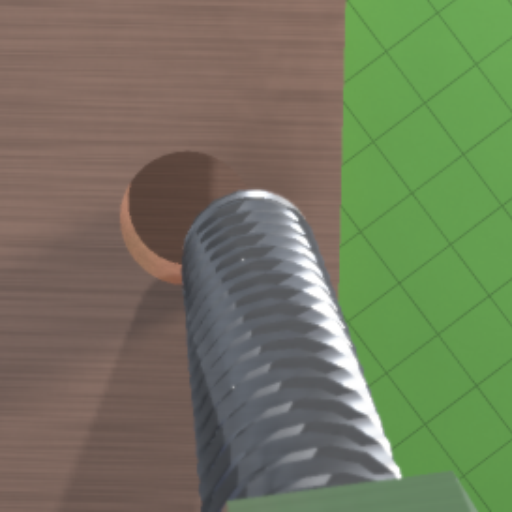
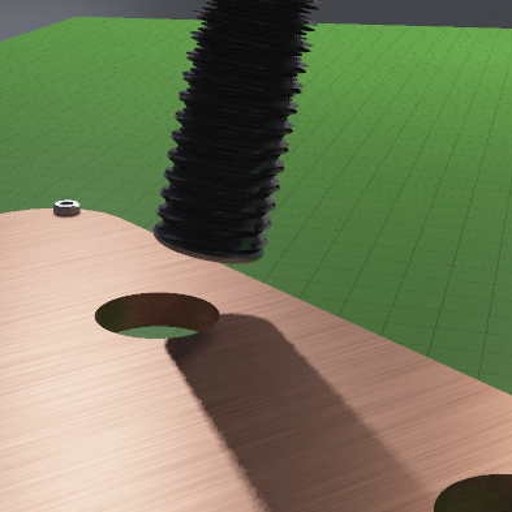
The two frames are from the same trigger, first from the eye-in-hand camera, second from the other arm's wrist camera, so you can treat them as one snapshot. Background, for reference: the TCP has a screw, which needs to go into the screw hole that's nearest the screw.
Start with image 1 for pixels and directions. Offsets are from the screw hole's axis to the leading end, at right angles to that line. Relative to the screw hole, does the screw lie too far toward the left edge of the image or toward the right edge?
It lies too far toward the right edge.

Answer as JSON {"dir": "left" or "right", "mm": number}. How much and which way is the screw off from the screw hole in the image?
{"dir": "right", "mm": 8}

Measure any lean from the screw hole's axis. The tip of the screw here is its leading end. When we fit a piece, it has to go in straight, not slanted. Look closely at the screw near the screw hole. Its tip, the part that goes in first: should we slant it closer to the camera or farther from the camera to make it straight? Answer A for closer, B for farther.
B

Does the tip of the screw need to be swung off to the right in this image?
Yes.
